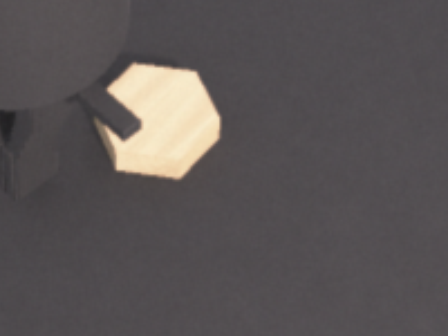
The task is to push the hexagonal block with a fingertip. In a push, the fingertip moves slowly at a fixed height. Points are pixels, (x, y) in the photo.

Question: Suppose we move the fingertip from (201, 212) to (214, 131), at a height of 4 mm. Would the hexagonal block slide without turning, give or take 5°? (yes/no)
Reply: no

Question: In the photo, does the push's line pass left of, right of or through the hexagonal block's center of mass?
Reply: Right of it

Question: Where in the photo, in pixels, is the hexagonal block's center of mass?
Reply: (156, 120)

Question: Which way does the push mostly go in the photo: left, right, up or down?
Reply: up
